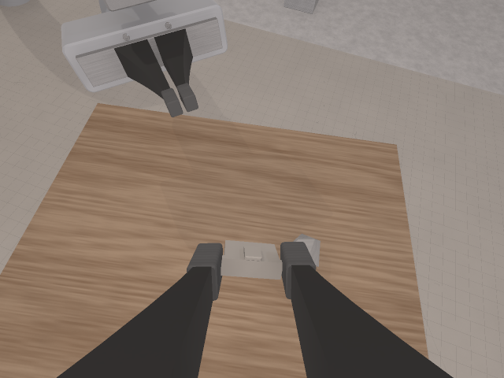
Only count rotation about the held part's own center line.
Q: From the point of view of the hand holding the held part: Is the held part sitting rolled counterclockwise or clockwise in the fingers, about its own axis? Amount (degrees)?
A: clockwise, 8 degrees

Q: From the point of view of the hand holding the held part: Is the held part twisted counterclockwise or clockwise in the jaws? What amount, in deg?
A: clockwise, 8 degrees

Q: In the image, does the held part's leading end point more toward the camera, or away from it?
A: away

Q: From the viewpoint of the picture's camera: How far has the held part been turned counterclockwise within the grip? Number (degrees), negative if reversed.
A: -8

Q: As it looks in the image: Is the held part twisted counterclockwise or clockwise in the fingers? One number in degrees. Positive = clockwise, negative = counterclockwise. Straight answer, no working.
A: 8
